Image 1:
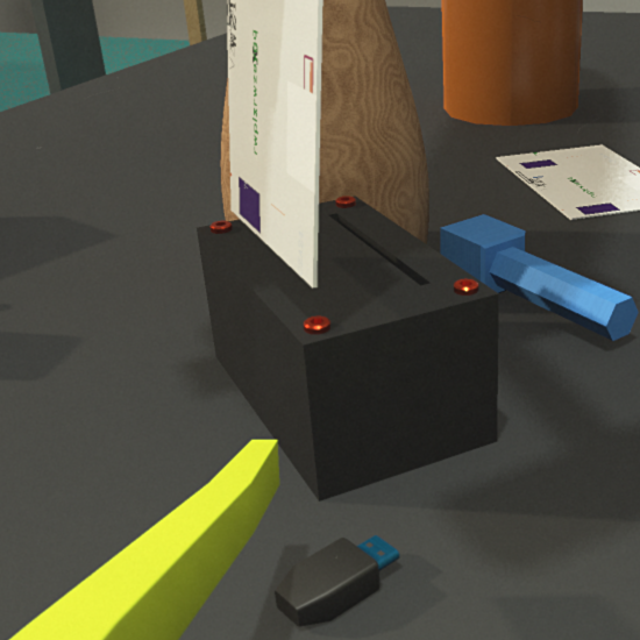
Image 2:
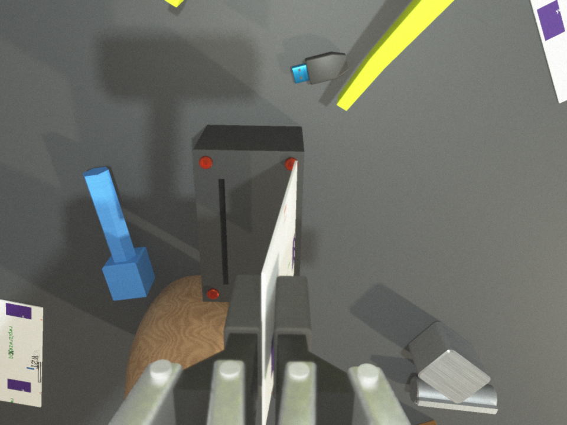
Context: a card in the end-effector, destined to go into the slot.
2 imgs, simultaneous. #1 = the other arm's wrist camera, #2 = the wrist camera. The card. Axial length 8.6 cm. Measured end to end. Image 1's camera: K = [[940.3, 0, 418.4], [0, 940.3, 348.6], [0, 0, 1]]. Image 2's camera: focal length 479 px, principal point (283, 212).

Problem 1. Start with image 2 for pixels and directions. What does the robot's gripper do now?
Tilt the card's rear end 6 degrees to the right, pivoting on its leading end. Move the card 30.7 mm to the left and 18.1 mm further from the camera. Then push it straight in.
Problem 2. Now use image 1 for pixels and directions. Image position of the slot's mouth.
(375, 246)
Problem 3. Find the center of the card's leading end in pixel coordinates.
(269, 245)
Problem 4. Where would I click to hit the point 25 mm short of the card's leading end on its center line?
(269, 136)
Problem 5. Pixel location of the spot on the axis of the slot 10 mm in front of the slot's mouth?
(372, 209)
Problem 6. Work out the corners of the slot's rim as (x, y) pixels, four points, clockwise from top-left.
(328, 215), (337, 213), (431, 283), (420, 285)
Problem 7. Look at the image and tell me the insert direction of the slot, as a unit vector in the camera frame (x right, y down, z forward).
[0.03, 0.88, 0.48]
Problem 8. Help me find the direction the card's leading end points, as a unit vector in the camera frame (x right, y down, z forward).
[-0.07, 0.90, 0.43]
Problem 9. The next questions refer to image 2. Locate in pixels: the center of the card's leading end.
(294, 219)
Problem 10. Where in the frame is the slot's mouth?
(223, 234)
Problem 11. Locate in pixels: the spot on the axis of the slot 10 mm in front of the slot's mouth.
(220, 244)
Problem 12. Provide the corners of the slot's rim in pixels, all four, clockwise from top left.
(218, 178), (224, 178), (228, 284), (222, 284)
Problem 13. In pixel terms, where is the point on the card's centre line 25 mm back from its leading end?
(288, 248)
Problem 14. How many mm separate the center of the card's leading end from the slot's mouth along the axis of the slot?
12.2 mm
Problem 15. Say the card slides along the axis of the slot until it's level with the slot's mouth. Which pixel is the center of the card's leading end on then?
(294, 208)
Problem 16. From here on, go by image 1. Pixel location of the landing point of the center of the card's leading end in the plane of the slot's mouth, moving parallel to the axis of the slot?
(275, 294)
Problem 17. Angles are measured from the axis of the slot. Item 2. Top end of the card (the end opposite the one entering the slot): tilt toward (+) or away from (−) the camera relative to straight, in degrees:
-2°
